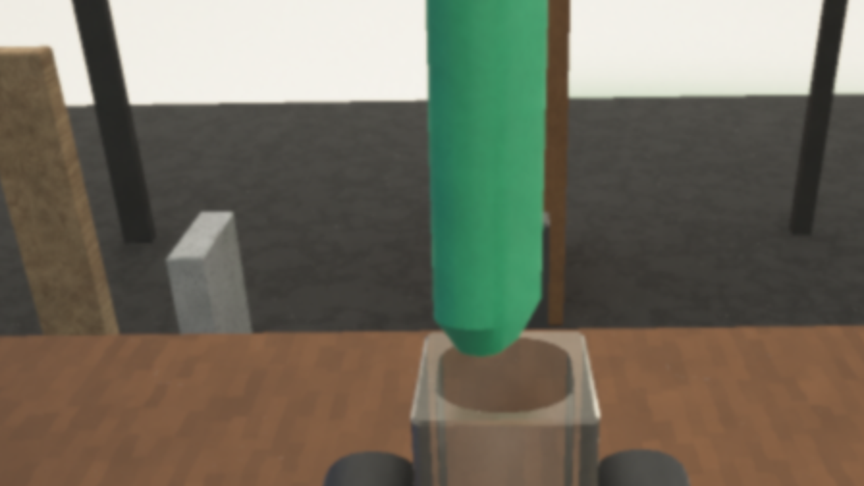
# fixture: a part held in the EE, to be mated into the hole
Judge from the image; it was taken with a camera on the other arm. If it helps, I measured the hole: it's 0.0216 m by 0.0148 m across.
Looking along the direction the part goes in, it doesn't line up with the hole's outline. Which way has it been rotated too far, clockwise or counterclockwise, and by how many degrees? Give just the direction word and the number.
clockwise 25
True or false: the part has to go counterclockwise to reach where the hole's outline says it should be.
True.
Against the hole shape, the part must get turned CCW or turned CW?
CCW
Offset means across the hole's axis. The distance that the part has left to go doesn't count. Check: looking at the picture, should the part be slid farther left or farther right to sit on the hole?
Farther right
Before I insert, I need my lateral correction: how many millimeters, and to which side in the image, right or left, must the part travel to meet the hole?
1.7 mm, right
